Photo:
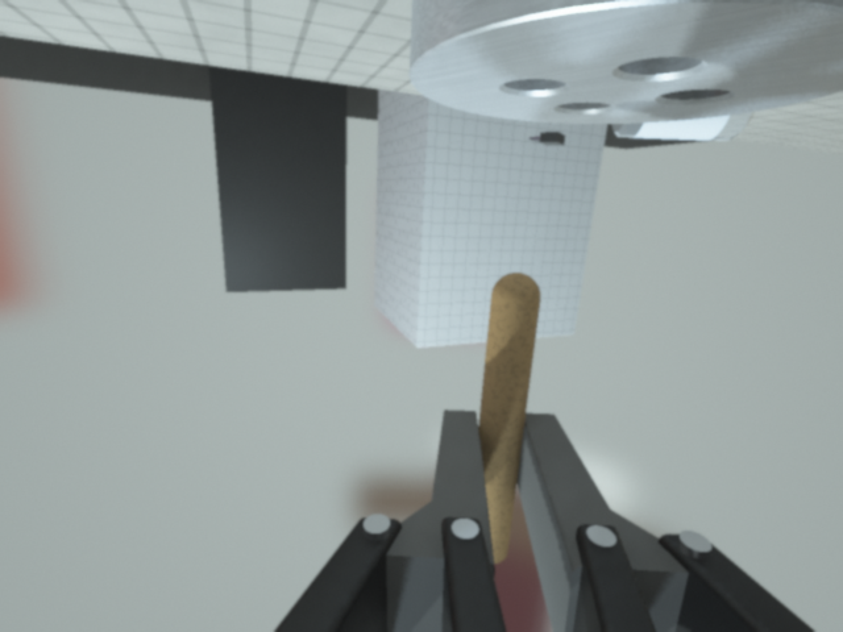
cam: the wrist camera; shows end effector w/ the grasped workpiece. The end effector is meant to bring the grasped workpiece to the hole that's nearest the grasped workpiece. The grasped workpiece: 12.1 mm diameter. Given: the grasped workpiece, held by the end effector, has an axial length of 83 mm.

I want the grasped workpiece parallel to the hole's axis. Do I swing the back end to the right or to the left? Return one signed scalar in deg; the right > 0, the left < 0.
0.0
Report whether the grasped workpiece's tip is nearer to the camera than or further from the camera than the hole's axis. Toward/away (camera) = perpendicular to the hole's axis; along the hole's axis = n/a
Further
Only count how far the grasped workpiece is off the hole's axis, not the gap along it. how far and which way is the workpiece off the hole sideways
1.2 mm right
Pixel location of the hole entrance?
[533, 88]
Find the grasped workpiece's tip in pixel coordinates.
[518, 273]
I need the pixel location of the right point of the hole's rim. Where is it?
[565, 88]
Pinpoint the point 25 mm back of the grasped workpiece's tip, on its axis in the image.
[507, 367]
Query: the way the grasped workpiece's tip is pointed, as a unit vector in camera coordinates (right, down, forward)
[0.05, -0.96, -0.27]
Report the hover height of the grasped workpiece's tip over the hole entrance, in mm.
40.4
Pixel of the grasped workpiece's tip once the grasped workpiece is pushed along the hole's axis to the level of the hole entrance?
[539, 90]
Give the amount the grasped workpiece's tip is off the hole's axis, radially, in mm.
2.4
